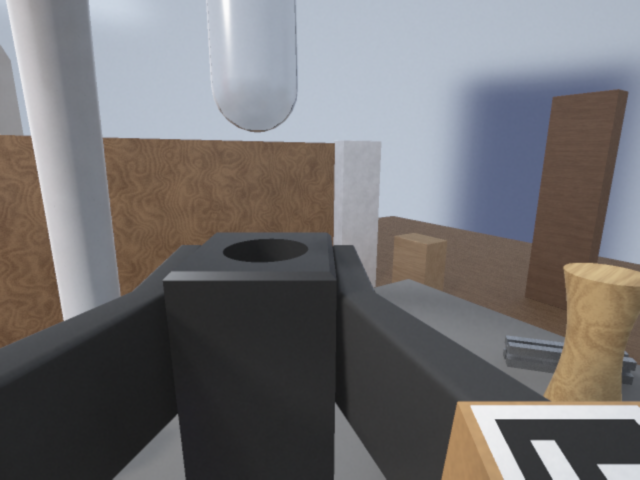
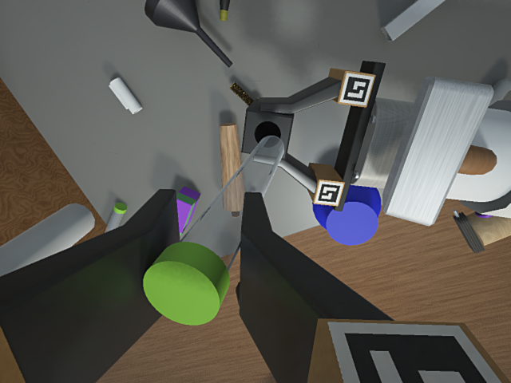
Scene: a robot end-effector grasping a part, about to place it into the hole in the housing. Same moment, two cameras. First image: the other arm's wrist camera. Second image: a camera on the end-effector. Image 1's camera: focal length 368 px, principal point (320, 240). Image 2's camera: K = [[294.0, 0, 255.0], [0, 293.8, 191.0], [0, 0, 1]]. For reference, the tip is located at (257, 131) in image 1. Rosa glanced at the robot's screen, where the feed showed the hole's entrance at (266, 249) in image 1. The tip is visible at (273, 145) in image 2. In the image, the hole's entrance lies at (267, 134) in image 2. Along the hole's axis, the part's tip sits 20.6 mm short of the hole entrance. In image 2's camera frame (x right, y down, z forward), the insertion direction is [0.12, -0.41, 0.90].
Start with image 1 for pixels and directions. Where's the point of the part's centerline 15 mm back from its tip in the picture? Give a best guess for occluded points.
(253, 27)
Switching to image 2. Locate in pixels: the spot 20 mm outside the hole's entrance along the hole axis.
(264, 143)
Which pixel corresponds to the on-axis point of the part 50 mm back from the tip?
(250, 182)
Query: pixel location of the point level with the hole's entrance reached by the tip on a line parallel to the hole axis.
(275, 135)
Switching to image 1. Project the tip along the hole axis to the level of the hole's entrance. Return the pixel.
(262, 257)
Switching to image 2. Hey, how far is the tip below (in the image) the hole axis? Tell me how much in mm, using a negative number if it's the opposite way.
1
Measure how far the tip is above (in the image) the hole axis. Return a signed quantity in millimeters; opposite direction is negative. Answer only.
-1
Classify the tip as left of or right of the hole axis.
Right
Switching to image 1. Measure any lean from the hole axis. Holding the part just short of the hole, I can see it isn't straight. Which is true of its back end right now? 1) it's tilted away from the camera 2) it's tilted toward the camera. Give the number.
1
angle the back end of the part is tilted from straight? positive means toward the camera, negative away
-6°
